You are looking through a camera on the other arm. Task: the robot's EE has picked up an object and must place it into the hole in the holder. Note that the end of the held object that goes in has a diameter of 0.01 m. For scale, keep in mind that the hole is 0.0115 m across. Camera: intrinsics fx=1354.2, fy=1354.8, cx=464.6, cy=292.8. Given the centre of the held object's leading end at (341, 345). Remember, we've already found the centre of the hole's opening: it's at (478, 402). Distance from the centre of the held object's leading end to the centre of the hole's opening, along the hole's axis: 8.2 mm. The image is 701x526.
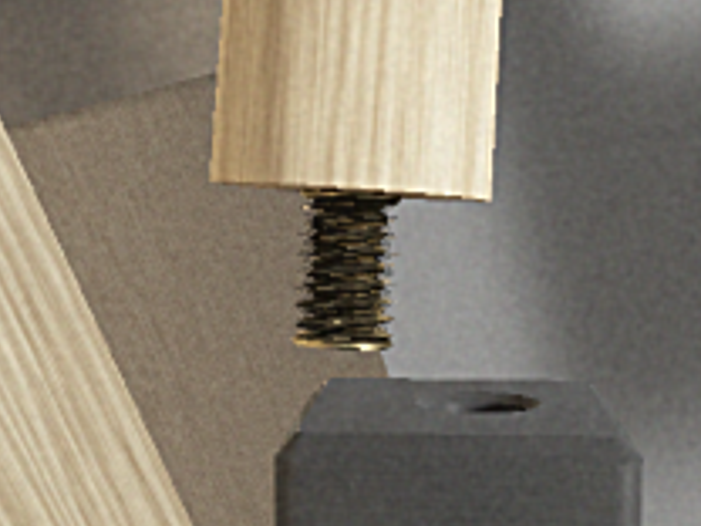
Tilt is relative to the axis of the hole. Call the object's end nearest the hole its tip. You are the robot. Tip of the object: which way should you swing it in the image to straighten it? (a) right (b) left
a
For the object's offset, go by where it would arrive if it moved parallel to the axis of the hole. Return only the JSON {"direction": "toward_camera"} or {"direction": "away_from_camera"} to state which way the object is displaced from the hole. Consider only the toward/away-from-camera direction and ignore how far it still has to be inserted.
{"direction": "toward_camera"}
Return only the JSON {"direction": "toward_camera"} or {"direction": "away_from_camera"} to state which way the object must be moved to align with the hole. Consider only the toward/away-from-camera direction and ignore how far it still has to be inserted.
{"direction": "away_from_camera"}
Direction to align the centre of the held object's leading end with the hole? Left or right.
Right
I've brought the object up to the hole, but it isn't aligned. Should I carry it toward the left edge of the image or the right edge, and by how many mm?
The right edge, 13.9 mm
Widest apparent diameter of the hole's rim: 106 px
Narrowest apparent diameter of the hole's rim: 19 px
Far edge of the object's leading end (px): (344, 341)
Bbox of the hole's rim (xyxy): [425, 393, 531, 411]
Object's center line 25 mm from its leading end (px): (357, 83)
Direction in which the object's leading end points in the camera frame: [-0.06, 1.00, 0.04]
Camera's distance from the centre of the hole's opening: 14.7 cm
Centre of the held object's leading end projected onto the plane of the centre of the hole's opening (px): (341, 430)
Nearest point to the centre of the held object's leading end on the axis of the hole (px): (479, 326)
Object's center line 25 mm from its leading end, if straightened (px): (342, 81)
